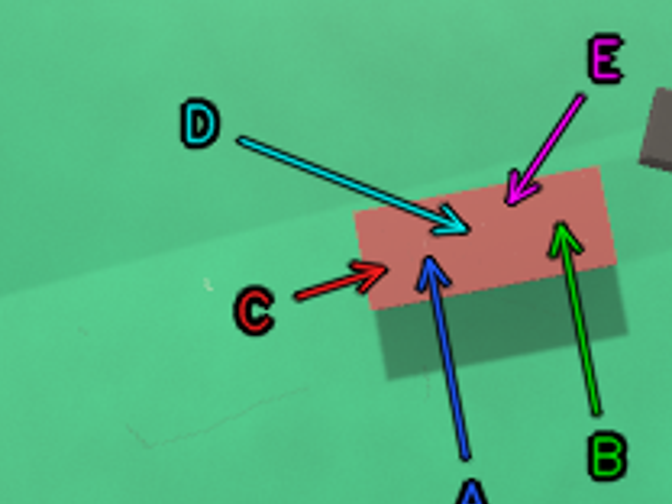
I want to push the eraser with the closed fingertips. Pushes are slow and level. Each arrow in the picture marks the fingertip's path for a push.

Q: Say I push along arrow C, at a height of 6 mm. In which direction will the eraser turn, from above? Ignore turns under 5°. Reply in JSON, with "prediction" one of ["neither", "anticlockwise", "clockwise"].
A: {"prediction": "neither"}
